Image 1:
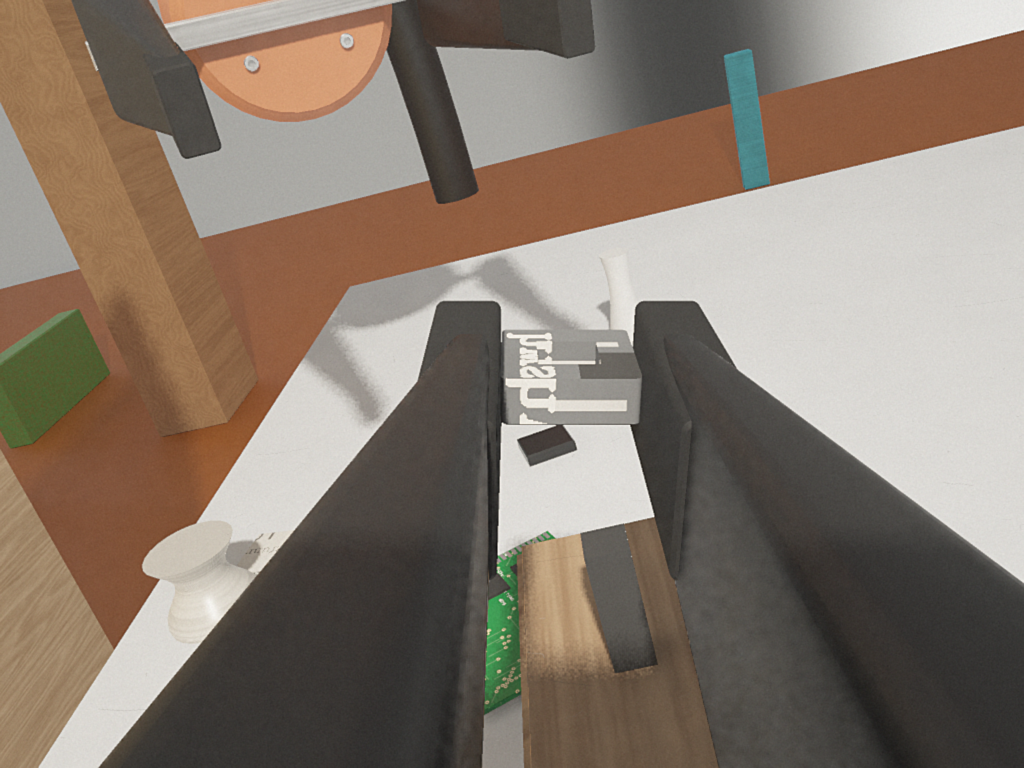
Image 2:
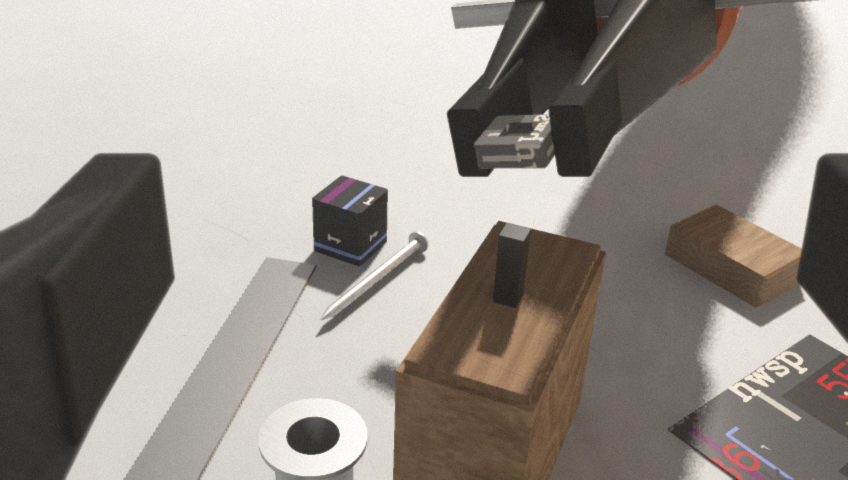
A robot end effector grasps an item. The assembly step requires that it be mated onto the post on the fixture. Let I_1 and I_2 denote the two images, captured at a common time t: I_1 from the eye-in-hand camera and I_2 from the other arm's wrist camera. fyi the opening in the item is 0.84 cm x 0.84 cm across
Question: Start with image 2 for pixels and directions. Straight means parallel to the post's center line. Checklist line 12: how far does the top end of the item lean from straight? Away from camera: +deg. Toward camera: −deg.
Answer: 3°
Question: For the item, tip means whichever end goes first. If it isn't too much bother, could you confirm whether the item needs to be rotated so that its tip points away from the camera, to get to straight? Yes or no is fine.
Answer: Yes
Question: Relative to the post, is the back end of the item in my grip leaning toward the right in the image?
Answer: No
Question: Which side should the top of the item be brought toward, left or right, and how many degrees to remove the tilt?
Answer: Right, 14°
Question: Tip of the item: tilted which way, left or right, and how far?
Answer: 14° to the right
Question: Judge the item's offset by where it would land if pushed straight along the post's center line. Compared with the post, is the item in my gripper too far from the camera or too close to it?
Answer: It's too close to the camera.
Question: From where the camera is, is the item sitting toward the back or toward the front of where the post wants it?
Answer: front
